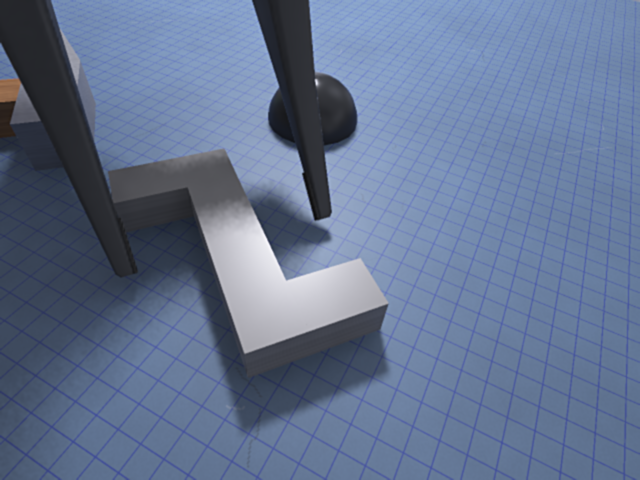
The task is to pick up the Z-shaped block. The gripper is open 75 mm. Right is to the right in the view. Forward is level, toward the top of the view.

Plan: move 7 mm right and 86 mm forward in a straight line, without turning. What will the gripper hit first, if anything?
The Z-shaped block
